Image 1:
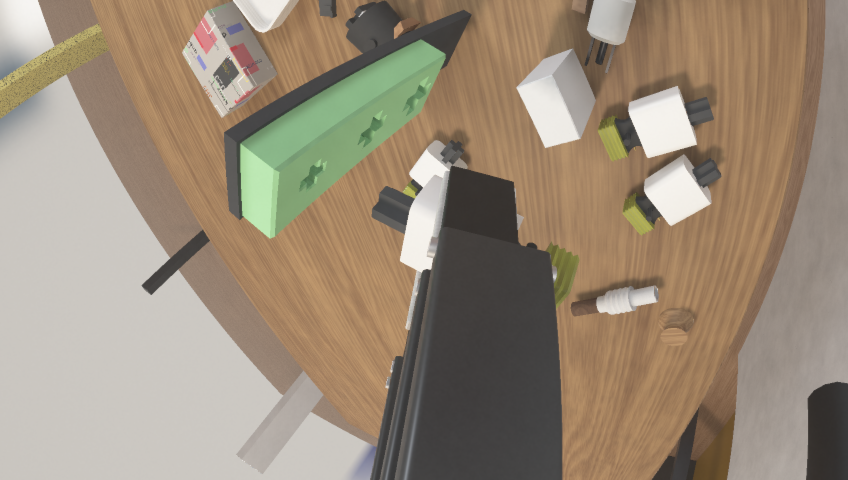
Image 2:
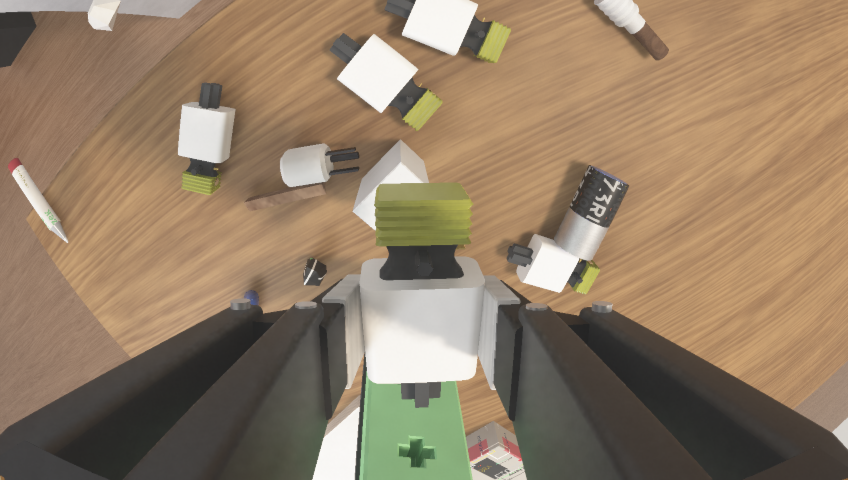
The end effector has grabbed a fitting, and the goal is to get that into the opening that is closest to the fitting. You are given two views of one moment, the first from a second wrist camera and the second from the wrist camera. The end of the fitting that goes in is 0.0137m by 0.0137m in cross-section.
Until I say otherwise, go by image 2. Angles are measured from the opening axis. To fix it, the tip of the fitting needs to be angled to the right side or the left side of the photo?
It needs to be angled to the left side.

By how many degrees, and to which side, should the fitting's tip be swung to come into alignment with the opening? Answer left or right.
12 degrees, left

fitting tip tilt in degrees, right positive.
12

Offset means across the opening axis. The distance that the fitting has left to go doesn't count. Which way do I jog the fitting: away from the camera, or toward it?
toward

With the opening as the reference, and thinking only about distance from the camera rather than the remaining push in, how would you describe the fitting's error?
Further from the camera than the target

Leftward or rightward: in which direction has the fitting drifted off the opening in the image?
Leftward

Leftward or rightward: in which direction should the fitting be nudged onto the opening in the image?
Rightward

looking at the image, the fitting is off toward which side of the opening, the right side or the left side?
the left side

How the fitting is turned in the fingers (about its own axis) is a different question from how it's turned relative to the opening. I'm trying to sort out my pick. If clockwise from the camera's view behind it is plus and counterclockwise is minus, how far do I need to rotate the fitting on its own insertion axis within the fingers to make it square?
4°

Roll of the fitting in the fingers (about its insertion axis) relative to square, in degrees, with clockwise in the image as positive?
-4°
